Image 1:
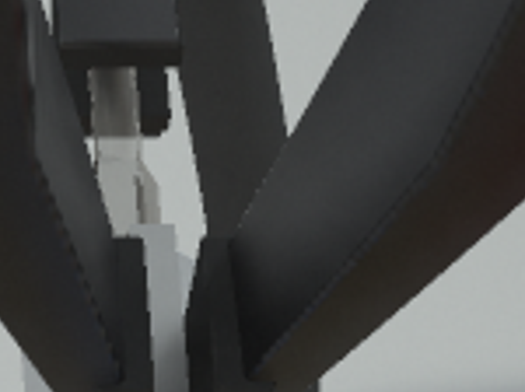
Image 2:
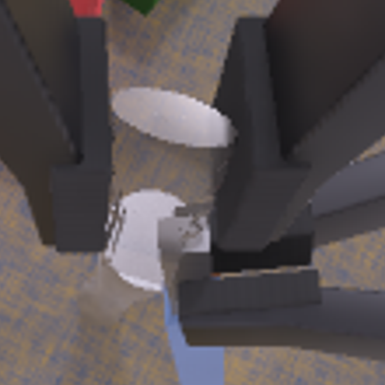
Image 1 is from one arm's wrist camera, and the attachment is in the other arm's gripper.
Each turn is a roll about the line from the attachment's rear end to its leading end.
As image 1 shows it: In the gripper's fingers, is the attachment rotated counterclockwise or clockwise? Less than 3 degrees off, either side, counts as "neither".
counterclockwise
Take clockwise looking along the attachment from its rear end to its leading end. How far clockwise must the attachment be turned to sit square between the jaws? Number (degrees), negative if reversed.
-20
